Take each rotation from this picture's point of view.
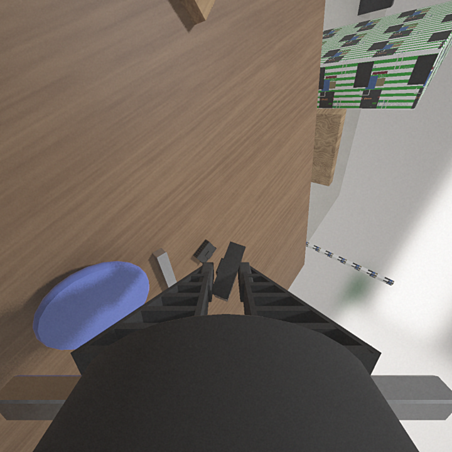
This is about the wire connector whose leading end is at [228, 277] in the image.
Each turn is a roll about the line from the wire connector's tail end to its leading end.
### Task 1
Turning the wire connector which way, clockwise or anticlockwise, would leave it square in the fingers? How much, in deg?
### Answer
21° anticlockwise

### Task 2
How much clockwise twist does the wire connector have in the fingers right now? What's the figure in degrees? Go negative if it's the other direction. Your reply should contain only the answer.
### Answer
+21
